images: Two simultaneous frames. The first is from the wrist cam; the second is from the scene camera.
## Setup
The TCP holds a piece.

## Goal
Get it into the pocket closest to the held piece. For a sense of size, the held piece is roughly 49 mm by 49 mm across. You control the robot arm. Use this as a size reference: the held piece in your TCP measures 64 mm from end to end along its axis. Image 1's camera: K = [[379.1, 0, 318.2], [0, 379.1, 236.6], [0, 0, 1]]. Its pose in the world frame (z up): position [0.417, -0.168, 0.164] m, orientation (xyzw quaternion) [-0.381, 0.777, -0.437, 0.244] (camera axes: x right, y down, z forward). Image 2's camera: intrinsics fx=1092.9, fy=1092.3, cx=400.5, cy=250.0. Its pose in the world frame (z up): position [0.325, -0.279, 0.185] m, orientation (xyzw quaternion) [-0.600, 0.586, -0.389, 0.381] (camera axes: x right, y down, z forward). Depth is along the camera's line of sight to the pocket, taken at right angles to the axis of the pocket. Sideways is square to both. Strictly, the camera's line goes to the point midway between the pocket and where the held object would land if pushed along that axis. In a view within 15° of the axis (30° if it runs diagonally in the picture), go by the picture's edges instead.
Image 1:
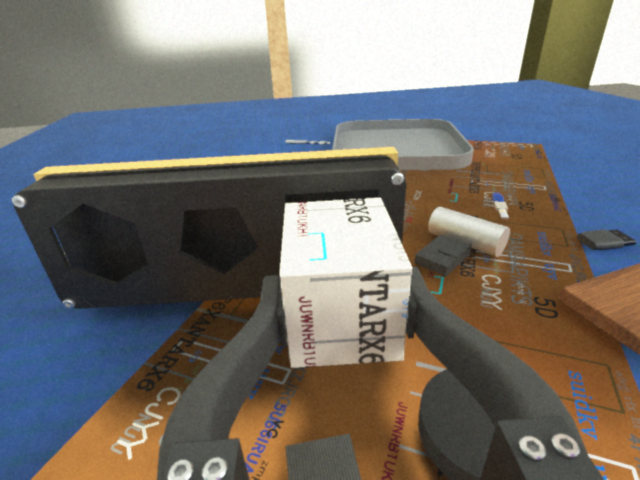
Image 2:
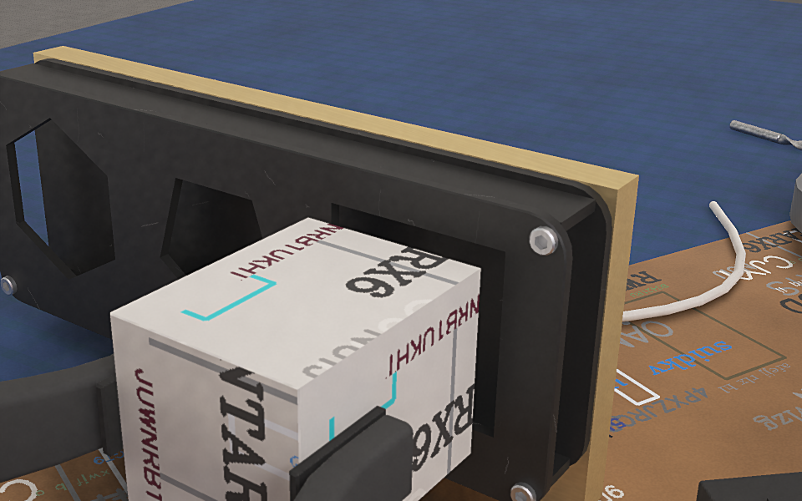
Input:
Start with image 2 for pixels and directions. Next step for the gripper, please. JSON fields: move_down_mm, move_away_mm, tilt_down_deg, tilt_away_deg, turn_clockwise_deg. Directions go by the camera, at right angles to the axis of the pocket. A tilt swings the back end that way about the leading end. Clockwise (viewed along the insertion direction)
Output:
{"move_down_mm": 0.0, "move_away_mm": 0.0, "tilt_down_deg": 0, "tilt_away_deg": 0, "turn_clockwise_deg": 0}
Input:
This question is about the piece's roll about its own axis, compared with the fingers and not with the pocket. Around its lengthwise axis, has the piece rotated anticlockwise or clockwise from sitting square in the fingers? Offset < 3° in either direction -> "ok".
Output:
ok
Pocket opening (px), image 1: (333, 232)
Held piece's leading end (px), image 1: (334, 241)
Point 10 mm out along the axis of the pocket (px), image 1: (334, 241)
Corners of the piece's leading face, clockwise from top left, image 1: (285, 203), (380, 197), (377, 275), (293, 280)
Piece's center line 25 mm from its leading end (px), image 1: (338, 267)
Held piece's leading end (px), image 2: (389, 333)
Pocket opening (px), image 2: (411, 319)
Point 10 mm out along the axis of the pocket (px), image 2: (388, 334)
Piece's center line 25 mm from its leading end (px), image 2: (325, 376)
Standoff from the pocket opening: 9.7 mm
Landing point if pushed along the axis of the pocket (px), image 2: (411, 319)
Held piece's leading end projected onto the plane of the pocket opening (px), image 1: (333, 232)
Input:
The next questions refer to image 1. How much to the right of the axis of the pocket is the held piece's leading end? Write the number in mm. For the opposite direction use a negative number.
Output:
0.0
